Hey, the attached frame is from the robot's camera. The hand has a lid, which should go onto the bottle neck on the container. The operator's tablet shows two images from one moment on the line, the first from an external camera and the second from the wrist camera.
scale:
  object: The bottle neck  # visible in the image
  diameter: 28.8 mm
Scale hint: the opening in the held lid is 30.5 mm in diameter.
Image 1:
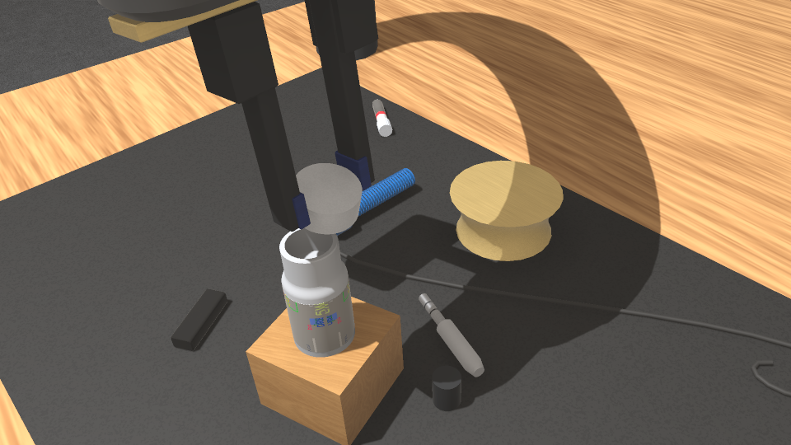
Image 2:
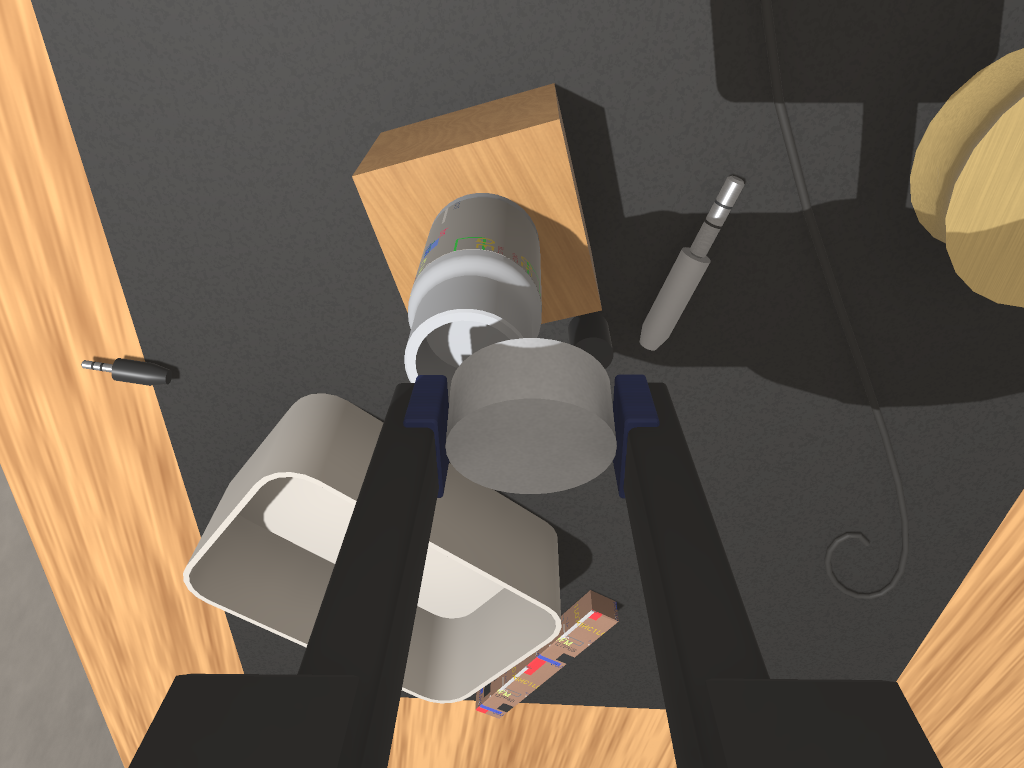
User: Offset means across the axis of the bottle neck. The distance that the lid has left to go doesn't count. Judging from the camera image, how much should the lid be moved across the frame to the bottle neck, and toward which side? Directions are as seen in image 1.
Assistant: 10 mm toward the left
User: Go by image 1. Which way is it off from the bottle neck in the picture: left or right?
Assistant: Right
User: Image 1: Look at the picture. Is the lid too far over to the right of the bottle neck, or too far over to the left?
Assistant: right
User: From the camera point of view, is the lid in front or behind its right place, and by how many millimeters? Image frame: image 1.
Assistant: Behind, 9 mm
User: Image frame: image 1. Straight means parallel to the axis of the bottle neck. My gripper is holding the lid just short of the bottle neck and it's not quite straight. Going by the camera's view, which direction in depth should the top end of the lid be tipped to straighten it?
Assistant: Away from the camera
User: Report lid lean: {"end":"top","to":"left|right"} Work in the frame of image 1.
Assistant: {"end":"top","to":"right"}
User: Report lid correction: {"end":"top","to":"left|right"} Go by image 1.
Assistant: {"end":"top","to":"left"}
